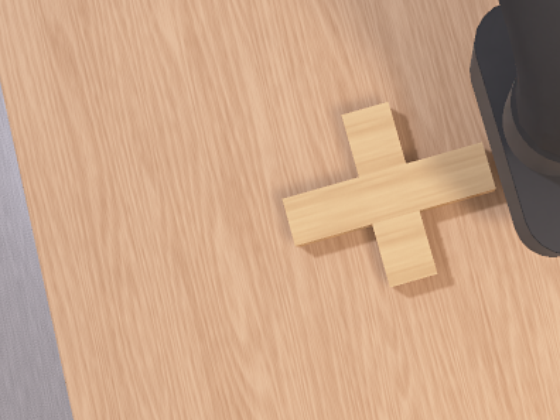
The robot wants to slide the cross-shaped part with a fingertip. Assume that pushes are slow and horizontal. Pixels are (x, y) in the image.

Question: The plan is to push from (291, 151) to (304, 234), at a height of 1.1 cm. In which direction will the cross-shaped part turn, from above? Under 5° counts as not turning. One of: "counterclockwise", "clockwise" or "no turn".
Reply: counterclockwise
